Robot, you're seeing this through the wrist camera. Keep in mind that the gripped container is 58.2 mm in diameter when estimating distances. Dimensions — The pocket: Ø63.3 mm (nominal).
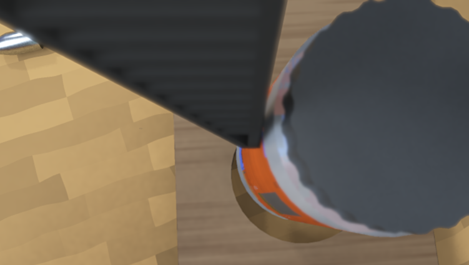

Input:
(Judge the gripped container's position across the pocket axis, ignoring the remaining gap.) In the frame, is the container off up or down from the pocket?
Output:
up
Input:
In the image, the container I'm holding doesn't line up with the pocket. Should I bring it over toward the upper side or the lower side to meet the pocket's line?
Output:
lower
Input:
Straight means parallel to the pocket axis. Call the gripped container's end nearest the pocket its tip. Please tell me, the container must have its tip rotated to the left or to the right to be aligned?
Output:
To the right.
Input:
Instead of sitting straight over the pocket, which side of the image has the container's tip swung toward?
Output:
Left
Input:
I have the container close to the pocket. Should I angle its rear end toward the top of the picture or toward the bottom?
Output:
Top
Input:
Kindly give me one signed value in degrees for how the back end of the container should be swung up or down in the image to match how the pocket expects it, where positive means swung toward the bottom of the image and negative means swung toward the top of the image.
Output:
-9.4°
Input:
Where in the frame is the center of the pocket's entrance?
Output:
(300, 173)
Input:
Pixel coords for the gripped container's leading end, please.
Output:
(300, 155)
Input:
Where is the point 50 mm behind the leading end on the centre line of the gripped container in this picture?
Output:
(330, 143)
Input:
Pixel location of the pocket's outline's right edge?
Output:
(369, 173)
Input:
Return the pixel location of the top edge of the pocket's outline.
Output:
(298, 107)
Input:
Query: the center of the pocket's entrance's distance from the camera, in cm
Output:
24.4 cm
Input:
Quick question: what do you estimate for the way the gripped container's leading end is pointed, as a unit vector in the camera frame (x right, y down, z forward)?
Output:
[-0.11, 0.09, 0.99]
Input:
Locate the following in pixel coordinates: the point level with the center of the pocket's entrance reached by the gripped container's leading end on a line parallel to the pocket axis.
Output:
(299, 159)
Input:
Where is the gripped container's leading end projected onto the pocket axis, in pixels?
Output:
(301, 170)
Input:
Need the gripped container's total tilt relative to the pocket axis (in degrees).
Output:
11.0°
